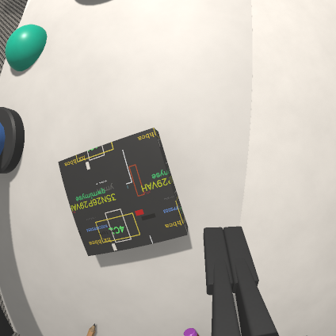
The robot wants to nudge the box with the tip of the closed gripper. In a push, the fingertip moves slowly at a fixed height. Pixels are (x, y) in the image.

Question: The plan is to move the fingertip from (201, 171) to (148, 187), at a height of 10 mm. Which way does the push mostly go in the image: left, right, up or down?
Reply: left

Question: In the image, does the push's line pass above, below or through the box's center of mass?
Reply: Through it

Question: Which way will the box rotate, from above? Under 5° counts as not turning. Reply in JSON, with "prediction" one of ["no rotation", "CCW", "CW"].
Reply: {"prediction": "no rotation"}
